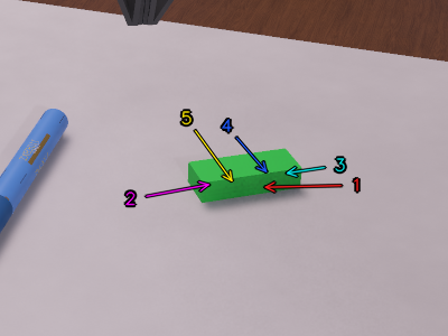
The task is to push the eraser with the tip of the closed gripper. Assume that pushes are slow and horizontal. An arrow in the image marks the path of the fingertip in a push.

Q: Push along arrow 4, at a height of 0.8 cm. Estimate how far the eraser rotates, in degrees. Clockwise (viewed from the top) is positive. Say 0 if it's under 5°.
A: 34
